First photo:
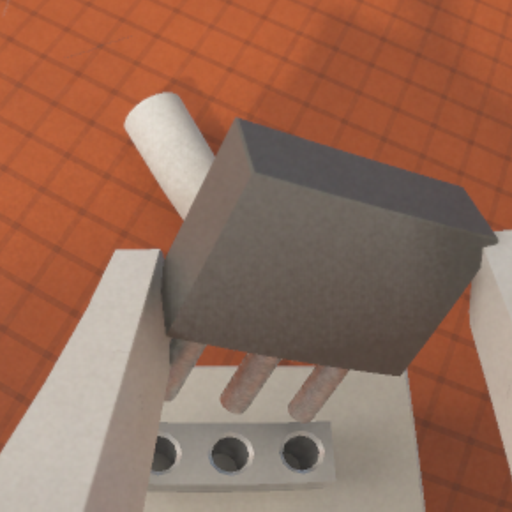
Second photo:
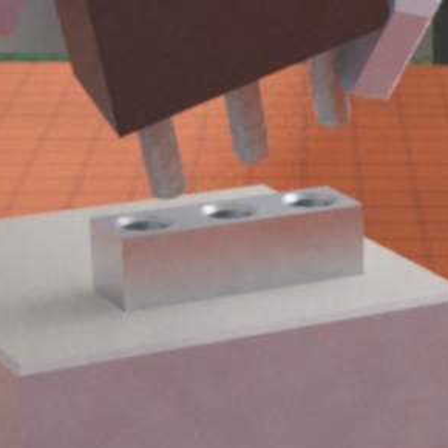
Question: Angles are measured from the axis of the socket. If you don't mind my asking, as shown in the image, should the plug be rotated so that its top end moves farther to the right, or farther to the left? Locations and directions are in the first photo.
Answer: Its top end should move 17° farther to the left.
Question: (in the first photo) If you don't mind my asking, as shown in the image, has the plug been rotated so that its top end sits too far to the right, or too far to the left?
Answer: Its top end sits 17° too far to the right.
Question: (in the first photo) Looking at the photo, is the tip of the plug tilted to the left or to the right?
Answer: To the left.
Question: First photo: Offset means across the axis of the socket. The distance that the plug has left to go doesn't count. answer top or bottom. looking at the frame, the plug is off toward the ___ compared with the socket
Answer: top
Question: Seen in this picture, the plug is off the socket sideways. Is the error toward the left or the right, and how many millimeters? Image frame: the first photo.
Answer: Toward the left, 0.8 mm
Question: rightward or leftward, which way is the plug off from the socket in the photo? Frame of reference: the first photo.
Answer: leftward
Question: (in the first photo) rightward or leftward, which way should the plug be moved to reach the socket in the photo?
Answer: rightward
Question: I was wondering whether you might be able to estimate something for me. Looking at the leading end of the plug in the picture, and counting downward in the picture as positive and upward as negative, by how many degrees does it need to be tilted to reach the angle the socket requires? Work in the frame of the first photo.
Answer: -26°
